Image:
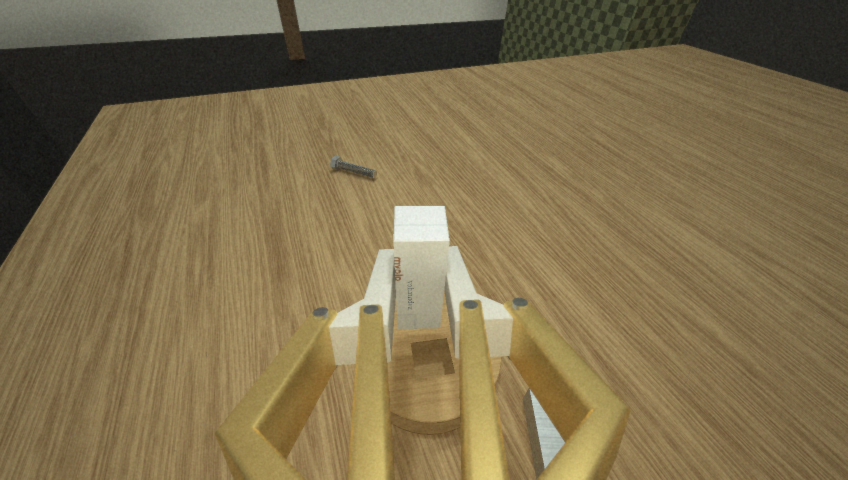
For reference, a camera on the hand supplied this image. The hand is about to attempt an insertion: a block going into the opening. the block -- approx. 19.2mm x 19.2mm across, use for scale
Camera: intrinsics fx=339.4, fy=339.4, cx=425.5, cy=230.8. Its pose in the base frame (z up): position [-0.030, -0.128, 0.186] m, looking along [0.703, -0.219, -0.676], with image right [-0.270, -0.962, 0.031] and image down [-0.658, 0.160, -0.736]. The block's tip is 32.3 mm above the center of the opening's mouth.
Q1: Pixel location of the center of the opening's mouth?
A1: (432, 356)
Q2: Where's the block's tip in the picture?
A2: (418, 311)
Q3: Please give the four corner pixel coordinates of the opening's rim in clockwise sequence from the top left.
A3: (410, 342), (446, 337), (455, 372), (416, 378)
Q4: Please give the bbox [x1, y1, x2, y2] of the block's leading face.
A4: [398, 295, 439, 328]
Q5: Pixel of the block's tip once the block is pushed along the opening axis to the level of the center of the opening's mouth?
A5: (417, 345)
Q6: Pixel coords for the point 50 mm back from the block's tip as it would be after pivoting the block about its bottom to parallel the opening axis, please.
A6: (420, 233)
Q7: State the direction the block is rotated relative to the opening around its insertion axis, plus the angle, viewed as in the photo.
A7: clockwise, 7°
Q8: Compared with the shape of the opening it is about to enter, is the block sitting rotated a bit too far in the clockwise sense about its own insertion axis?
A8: Yes
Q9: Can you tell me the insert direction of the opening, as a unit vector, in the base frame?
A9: [0.00, 0.00, -1.00]
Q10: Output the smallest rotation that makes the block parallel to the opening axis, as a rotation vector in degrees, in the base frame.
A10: [0, 0, 0]
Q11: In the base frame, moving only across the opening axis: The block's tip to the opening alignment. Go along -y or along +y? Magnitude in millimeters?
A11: -y, 6 mm
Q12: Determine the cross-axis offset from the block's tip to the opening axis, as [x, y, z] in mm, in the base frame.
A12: [-8.0, -6.0, 0.0]
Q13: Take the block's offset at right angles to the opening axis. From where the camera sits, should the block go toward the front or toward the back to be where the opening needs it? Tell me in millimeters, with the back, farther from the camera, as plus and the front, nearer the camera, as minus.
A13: -6 mm
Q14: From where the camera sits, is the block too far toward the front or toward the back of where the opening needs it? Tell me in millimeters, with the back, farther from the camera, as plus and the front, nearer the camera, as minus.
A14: +6 mm
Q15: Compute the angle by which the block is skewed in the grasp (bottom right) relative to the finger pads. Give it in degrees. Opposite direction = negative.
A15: -3
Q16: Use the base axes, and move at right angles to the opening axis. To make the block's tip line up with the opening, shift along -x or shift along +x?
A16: -x
